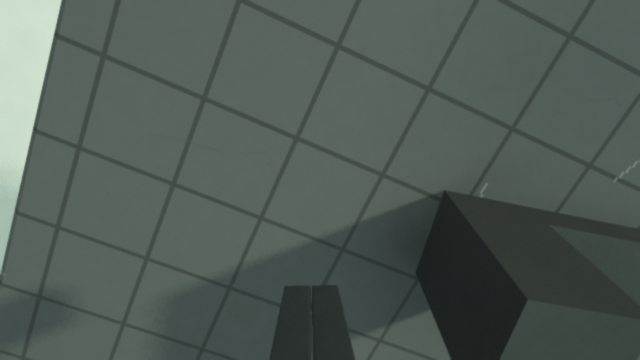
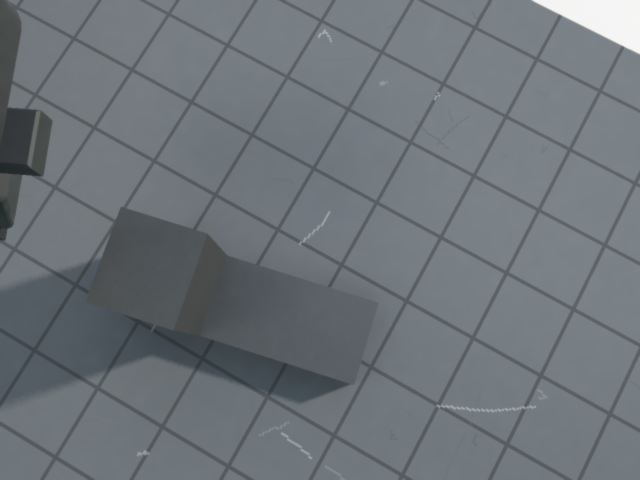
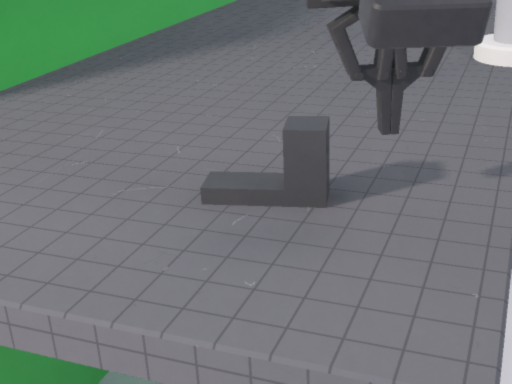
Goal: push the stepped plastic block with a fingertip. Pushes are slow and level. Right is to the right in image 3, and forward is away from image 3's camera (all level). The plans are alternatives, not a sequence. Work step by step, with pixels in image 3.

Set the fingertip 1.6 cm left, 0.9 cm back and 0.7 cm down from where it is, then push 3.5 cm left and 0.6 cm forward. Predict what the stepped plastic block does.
Center of mass: (287, 170)
Path: (363, 148) to (306, 147)
Looking along the push, its line passes 1.2 cm left of the center of mass.
Pushing on the left turns it clockwise.
Answer: It slides, and turns clockwise by about 10° (seen from above).

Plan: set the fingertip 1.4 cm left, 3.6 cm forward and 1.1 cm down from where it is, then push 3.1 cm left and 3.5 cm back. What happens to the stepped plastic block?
Center of mass: (287, 170)
Path: (357, 130) to (315, 150)
Looking along the push, its line passes 2.0 cm left of the center of mass.
Pushing on the left turns it clockwise.
Answer: It slides, and turns clockwise by about 25° (seen from above).
